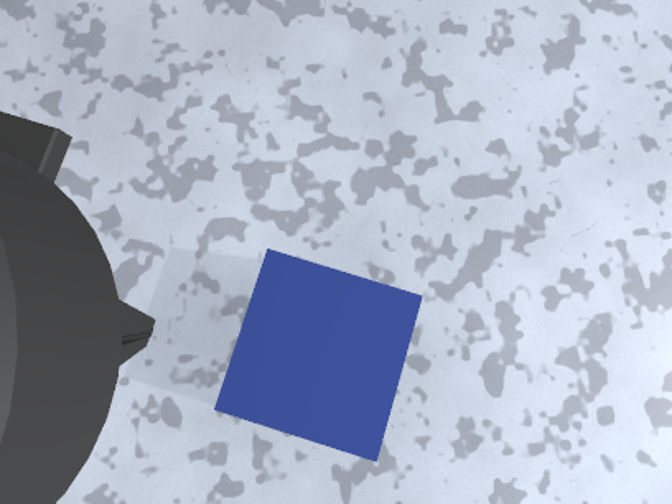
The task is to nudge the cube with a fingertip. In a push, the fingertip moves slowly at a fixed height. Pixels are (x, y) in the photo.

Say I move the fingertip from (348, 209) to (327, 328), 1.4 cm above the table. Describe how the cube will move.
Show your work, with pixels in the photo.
In the photo, it goes mostly down.
The center of mass is at (323, 346).
The push's line passes through the center of mass.
Pushing down, through the center of mass, slides it with almost no turn.
Answer: It slides along with almost no turn.
